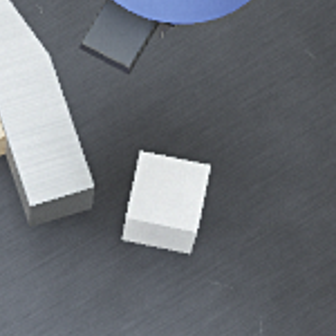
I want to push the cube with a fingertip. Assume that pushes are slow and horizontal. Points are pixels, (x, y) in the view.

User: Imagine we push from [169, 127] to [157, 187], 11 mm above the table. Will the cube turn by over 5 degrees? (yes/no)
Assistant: yes
